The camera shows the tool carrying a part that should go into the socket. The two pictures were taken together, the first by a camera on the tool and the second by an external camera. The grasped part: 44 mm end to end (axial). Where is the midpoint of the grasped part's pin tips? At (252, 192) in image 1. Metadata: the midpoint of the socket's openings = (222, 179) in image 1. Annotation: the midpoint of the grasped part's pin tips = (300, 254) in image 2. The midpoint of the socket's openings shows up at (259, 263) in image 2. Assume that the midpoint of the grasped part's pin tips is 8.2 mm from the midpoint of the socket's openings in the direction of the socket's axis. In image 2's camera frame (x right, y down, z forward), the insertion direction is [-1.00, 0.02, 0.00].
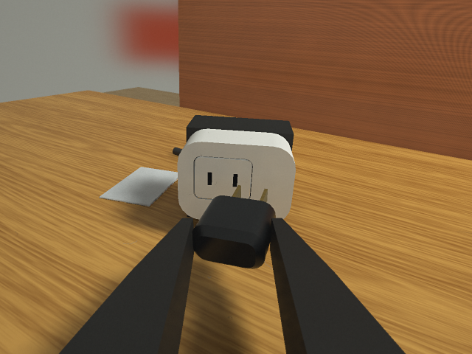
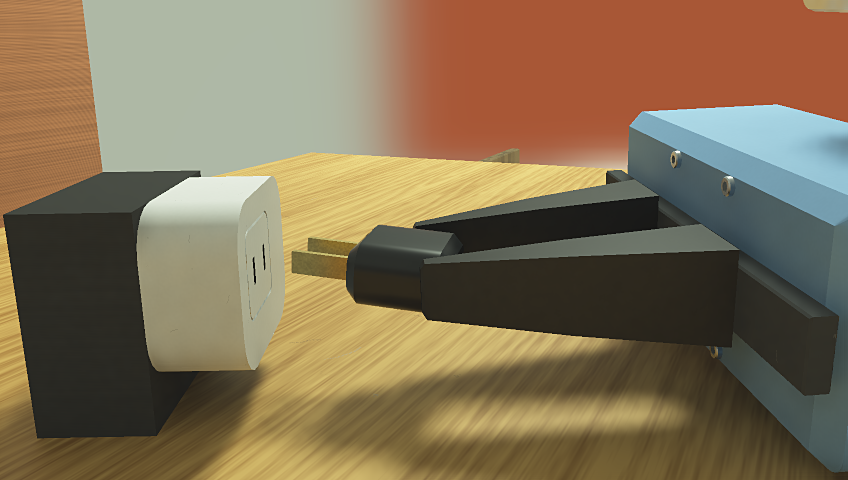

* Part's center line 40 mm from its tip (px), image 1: (228, 245)
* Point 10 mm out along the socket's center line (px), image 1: (220, 188)
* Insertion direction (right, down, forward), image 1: [0.07, -0.40, 0.92]
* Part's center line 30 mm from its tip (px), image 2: (404, 267)
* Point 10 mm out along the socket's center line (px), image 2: (297, 263)
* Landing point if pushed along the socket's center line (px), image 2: (270, 254)
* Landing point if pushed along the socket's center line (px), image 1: (253, 185)
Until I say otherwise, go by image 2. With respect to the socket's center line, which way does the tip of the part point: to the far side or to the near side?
Far side
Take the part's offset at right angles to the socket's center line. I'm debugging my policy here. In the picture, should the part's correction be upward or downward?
Downward
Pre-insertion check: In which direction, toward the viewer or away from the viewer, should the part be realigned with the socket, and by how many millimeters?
Toward the viewer, 15.2 mm
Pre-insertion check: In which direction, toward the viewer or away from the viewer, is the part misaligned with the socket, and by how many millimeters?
Away from the viewer, 15.2 mm
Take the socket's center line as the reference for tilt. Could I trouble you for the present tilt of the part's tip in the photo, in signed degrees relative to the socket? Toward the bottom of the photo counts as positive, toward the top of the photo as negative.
-8°
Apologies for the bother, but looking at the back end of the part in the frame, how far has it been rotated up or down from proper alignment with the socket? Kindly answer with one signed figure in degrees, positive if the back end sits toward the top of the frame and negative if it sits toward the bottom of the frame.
-8°
